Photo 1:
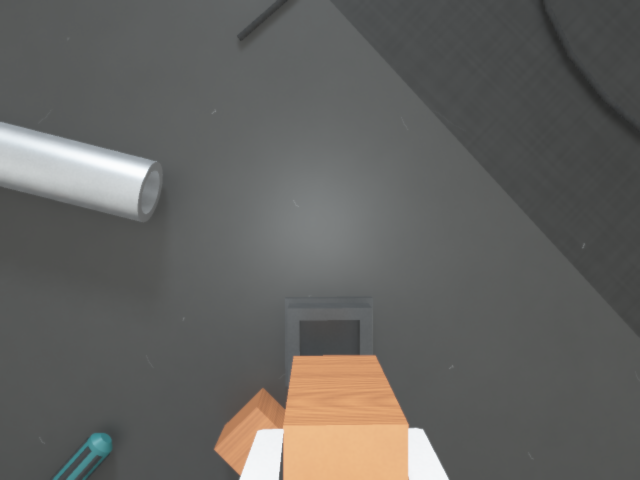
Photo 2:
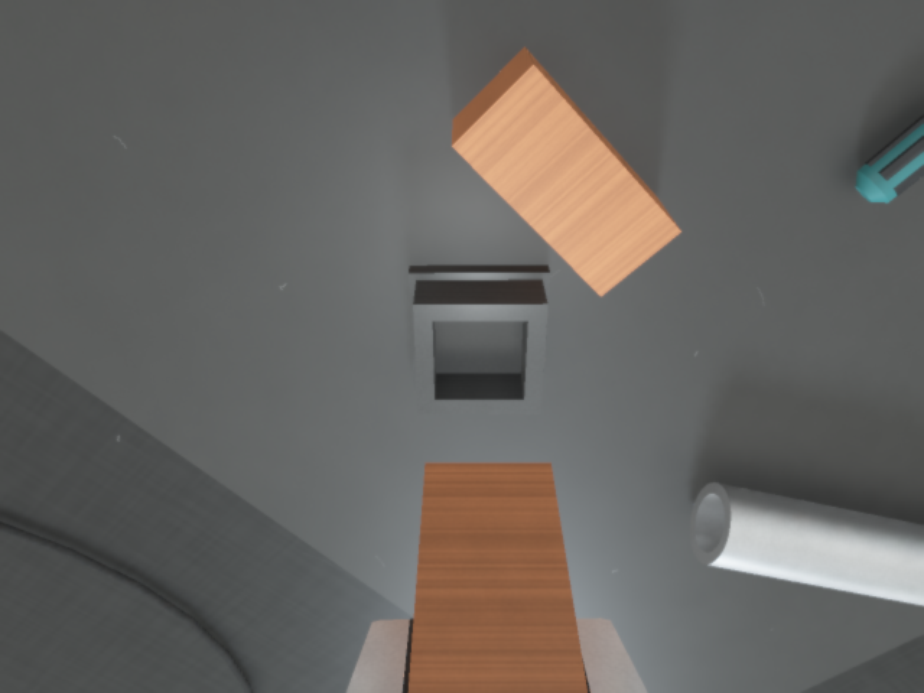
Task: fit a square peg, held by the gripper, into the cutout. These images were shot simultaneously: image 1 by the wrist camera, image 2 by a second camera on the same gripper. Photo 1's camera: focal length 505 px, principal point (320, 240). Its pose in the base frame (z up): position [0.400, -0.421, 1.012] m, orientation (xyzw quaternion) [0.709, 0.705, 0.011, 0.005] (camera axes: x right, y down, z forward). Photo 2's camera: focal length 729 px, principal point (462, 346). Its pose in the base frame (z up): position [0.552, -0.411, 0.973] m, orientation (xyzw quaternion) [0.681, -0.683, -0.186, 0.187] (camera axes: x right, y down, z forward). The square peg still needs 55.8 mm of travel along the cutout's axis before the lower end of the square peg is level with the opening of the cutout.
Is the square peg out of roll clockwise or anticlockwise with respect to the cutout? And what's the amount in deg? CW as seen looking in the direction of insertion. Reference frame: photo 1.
0 deg

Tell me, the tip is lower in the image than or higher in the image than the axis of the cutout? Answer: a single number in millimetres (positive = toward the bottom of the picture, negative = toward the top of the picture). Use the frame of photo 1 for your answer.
0.0

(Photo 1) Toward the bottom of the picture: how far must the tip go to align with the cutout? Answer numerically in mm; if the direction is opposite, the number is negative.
0.0

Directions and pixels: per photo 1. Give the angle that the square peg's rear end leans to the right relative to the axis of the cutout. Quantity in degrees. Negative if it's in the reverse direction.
0

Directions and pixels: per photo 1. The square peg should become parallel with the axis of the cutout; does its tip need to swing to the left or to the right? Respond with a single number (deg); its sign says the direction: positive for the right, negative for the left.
0

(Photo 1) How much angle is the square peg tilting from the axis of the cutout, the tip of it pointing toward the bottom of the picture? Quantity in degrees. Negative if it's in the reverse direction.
0
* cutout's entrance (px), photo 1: (329, 350)
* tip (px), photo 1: (334, 396)
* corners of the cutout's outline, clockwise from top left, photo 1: (299, 320), (360, 320), (360, 380), (299, 380)
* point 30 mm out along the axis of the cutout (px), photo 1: (332, 371)
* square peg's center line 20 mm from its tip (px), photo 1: (338, 422)
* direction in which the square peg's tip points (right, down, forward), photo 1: [-0.01, -0.03, 1.00]
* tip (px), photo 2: (487, 509)
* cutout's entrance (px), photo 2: (479, 361)
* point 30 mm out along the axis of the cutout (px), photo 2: (482, 430)
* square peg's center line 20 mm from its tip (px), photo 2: (490, 589)
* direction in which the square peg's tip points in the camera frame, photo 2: [0.00, -0.51, 0.86]
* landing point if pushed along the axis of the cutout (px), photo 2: (480, 361)
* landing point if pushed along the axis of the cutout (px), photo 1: (329, 350)
